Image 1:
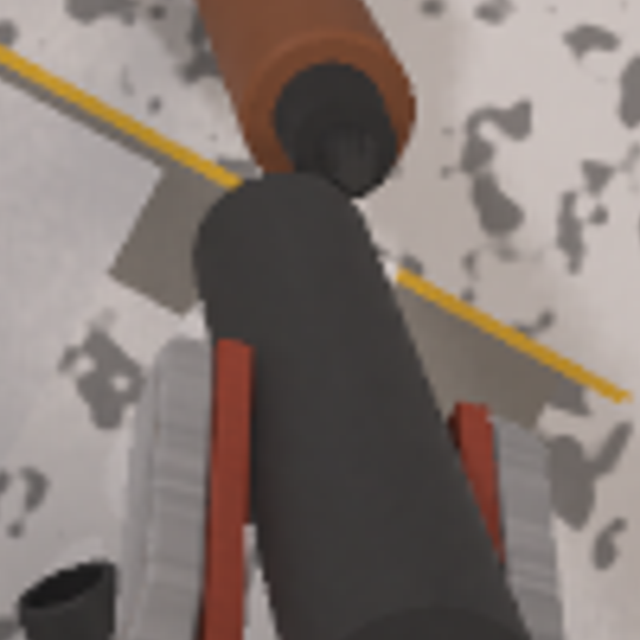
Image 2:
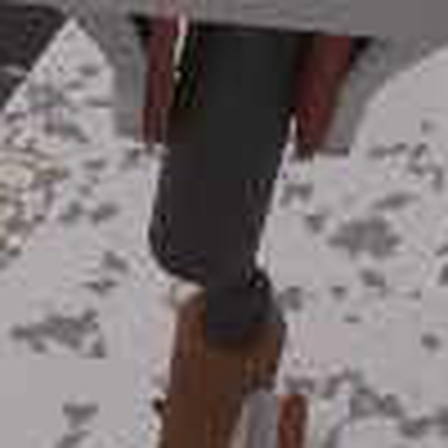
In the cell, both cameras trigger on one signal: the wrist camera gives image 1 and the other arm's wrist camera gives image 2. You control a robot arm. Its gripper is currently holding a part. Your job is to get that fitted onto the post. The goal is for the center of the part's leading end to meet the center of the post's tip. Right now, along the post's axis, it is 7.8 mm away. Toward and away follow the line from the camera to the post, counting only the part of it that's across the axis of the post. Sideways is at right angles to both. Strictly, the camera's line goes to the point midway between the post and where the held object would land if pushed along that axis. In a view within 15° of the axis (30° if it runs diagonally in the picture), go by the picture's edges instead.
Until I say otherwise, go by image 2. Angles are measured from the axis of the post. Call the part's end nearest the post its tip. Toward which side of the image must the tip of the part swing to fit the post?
Right

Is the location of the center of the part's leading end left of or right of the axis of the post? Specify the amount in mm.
left, 5 mm

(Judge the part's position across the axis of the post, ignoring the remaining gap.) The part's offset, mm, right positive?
-5 mm

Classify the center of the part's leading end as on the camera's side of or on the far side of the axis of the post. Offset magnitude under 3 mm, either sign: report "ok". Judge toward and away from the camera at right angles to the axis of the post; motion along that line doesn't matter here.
camera's side

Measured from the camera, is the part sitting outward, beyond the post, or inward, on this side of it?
Inward

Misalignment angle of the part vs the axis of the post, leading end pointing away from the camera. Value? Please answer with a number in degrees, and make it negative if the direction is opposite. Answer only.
+4

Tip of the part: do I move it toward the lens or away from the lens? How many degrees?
Toward the lens, 4°

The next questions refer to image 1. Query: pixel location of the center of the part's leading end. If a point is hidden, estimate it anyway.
(281,252)

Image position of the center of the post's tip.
(355,173)

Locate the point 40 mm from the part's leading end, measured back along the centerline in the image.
(393,613)

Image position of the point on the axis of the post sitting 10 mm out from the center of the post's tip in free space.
(380,226)

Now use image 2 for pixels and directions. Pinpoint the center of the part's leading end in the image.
(203,240)

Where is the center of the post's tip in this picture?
(244,260)

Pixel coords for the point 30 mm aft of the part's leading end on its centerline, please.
(244,59)

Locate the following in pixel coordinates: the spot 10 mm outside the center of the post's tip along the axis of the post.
(255,203)

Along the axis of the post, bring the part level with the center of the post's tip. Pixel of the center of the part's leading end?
(196,284)

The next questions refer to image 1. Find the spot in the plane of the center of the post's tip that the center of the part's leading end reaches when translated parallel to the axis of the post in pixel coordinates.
(266,209)

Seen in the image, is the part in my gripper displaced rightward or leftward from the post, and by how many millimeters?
Leftward, 7 mm
